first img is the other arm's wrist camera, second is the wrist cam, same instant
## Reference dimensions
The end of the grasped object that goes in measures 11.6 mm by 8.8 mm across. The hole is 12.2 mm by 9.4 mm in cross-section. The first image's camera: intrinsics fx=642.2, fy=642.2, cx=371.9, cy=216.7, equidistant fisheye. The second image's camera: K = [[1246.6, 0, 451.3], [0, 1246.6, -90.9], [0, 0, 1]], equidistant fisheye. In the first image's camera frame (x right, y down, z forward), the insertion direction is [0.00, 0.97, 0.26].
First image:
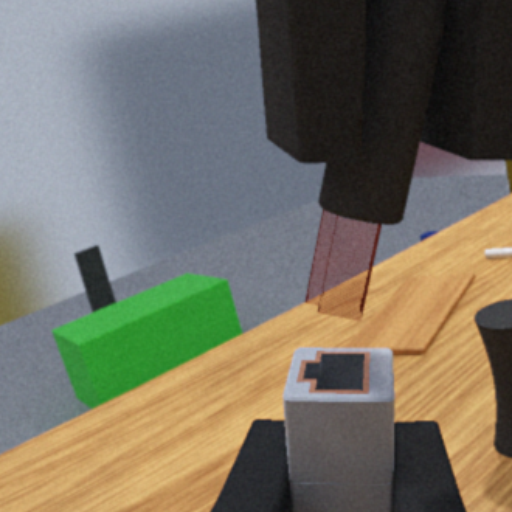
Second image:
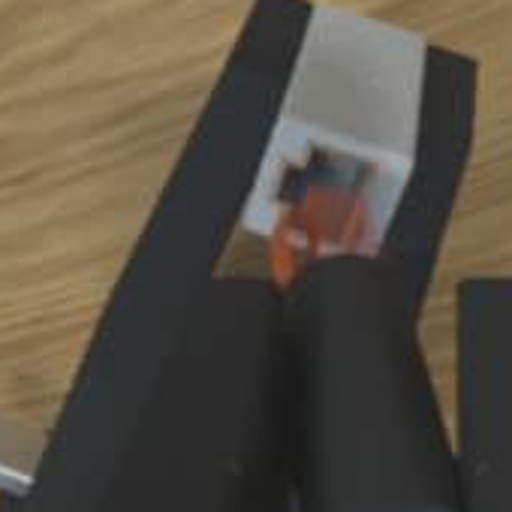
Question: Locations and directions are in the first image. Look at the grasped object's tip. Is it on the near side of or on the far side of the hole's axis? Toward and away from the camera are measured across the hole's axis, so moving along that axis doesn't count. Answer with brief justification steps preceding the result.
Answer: The first image: tip at (340, 305), hole at (341, 371)
The second image: tip at (322, 231), hole at (326, 197)
Let g be the gap along the axis, d the offset away from the first image's camera, and s the offset to the right in the first image
s ≈ 0.2 mm
In the first image it looks 10.2 mm out along the axis: 0.88 g + 0.48 d = 10.2
In the second image it looks 3.9 mm out along the axis: 0.55 g - 0.83 d + 0.06 s = 3.9
Solving: g = 10.4 mm, d = 2.2 mm
Final answer: Far side

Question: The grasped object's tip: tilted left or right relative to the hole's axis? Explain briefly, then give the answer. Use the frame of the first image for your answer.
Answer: Tip at (340, 305)
30 mm back along its center line: (380, 115)
If it were straight, that would be at (337, 111)
The difference has a component of 43.6 px right
At about 6.84 px/mm, that's 43.6 / 6.84 = 6.4 mm
Its back end leans asin(6.4 / 30) = 12° that way, so its tip points left
Final answer: Left

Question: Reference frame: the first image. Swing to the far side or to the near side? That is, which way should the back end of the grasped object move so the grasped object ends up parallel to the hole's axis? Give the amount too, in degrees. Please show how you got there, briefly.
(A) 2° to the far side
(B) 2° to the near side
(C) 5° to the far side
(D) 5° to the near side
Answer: If it were straight, the grasped object would be seen about 67° from end-on
It's seen about 72° from end-on
Its back end leans 72 - 67 = 5° to the far side, so its tip points to the near side
Final answer: D
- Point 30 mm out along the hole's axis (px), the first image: (336, 185)
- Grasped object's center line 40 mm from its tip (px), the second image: (375, 475)
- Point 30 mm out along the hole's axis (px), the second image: (292, 354)
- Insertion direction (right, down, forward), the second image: [0.03, -0.33, 0.94]
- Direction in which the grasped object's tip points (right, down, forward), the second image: [-0.20, -0.31, 0.93]
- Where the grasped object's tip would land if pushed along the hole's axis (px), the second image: (332, 182)
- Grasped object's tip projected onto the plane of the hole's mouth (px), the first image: (342, 364)

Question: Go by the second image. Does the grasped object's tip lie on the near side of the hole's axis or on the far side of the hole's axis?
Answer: Near side
